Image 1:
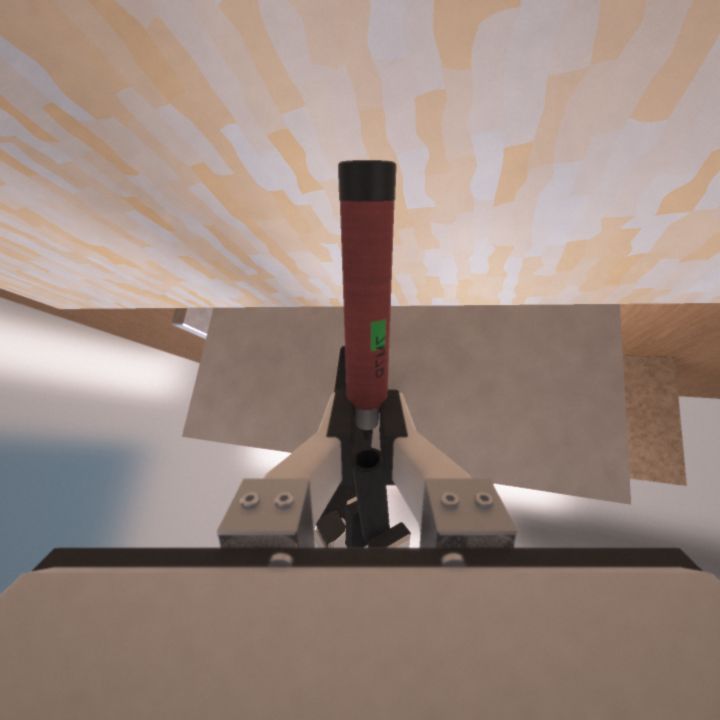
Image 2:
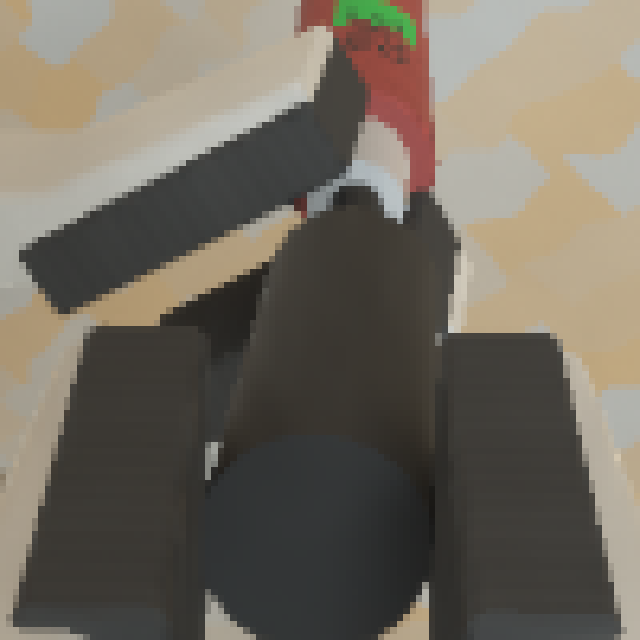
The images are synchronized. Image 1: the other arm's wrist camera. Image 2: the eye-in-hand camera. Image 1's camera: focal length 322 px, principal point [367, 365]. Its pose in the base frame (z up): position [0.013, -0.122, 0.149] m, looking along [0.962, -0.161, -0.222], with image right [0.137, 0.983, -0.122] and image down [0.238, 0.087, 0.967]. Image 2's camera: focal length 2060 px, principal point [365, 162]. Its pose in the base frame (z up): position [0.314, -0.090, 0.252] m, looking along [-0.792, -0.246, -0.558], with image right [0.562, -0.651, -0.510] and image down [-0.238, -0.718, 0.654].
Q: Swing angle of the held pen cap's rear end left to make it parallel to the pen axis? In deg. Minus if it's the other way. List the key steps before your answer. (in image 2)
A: Leading end at [352, 287]
50 mm back along its center line: [317, 525]
If it were straight, that would be at [342, 581]
The difference has a component of 26.9 px left
At about 15.2 px/mm, that's 26.9 / 15.2 = 1.8 mm
Its rear end leans asin(1.8 / 50) = 2° that way, so its leading end points right
Final answer: -2
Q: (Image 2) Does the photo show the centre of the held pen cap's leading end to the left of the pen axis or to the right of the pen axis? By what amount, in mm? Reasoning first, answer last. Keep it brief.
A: Leading end at [352, 287], pen at [354, 237]
Gap along the axis ≈ 12.8 mm
Pushed straight on, it lands at [354, 235]
Its miss has a component of 0.0 px right
Scale that way ≈ 10.55 px/mm
Offset = 0.0 / 10.55 = 0.0 mm
Final answer: 0.0 mm
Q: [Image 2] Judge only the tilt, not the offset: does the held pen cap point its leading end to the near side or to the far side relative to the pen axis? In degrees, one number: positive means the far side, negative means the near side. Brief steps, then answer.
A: If it were straight, the held pen cap would be seen about 23° from end-on
It's seen about 18° from end-on
Its rear end leans 23 - 18 = 5° to the near side, so its leading end points to the far side
Final answer: 5
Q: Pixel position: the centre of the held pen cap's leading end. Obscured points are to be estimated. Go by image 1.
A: [367, 458]
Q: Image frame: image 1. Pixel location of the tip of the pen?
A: [367, 437]
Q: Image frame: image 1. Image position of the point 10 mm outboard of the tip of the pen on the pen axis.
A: [367, 454]
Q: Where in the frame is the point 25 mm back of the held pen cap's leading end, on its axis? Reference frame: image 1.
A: [371, 495]
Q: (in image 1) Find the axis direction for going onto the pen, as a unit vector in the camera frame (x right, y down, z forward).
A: [0.00, -0.88, -0.47]
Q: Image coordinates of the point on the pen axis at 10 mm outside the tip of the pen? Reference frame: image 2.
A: [353, 278]
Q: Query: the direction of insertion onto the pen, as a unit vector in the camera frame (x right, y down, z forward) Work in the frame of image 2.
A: [0.01, -0.33, 0.94]
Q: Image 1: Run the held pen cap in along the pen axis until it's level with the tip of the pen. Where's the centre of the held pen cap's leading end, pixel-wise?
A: [367, 437]
